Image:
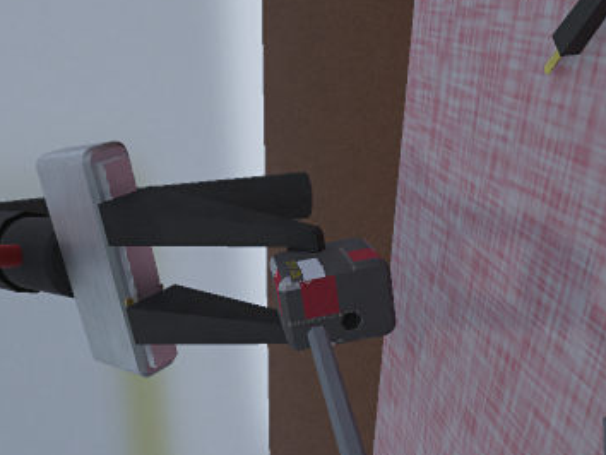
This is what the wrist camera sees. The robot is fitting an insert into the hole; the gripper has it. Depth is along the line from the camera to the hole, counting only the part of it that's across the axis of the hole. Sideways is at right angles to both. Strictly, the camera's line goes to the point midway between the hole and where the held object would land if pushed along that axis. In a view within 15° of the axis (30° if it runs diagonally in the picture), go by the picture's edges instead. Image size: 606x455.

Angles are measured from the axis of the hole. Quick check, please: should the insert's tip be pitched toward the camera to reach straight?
No

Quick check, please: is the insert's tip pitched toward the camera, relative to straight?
Yes

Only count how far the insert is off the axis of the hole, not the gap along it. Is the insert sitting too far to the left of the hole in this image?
Yes

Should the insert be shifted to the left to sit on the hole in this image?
No

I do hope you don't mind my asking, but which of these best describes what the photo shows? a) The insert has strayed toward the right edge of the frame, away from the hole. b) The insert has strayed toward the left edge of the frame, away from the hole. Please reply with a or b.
b
